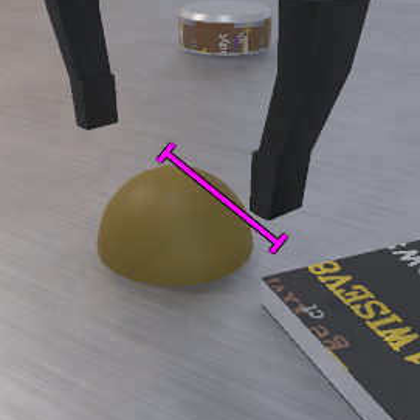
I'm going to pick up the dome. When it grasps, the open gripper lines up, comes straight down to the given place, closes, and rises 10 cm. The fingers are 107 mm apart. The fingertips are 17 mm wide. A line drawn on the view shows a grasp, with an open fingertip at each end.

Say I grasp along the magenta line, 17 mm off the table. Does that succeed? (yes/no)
no
